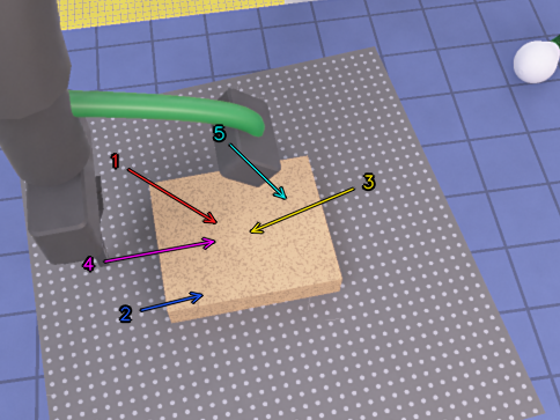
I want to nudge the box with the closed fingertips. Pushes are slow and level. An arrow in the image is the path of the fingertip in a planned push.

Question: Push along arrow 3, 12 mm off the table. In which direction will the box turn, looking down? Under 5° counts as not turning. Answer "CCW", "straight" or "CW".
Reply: straight
